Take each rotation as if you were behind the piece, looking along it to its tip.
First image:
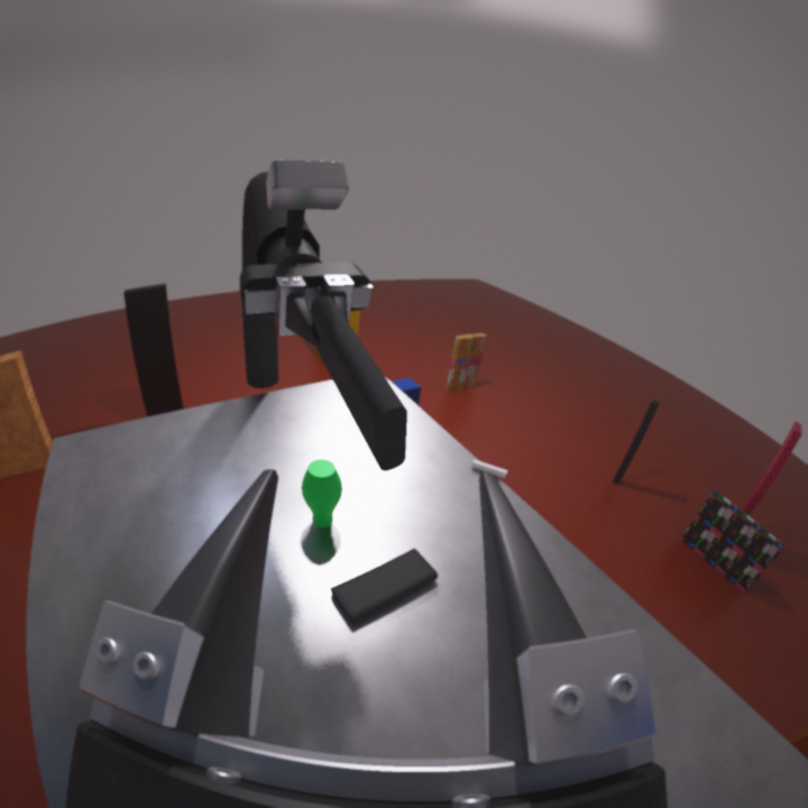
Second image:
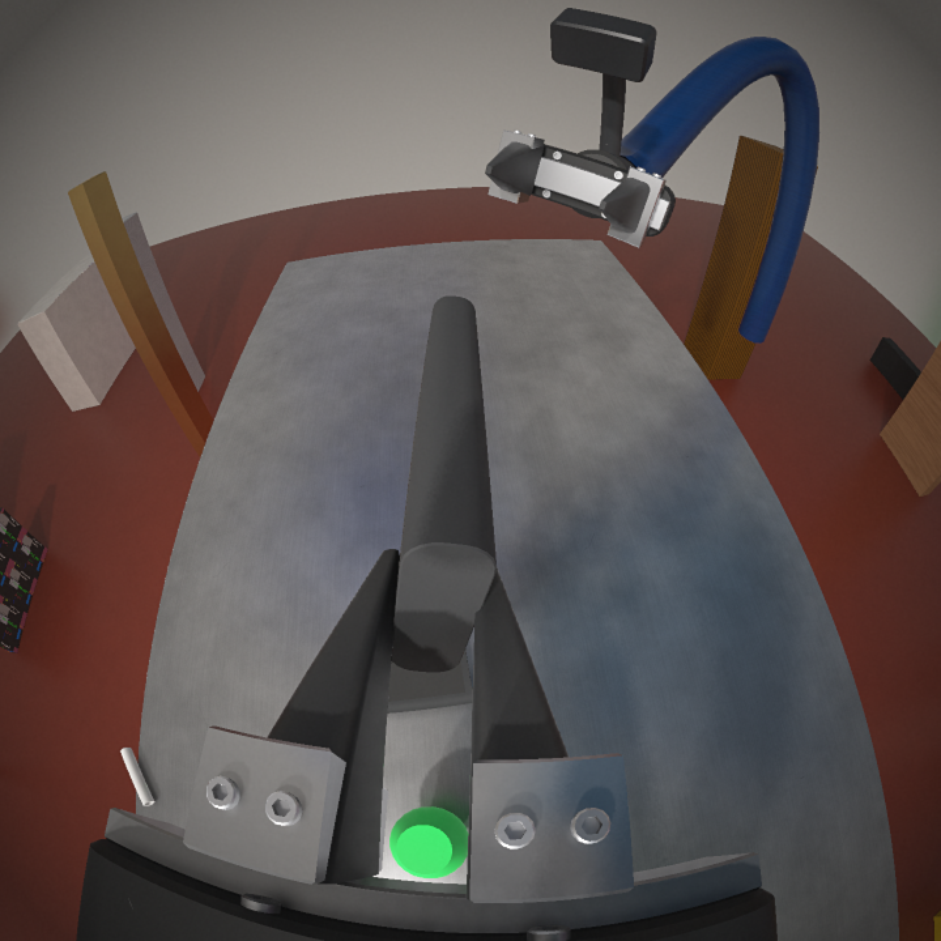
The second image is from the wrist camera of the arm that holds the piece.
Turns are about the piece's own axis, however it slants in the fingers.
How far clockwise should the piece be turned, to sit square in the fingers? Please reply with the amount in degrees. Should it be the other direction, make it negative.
-12

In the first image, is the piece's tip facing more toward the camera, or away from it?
Toward

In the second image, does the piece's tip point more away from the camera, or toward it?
Away
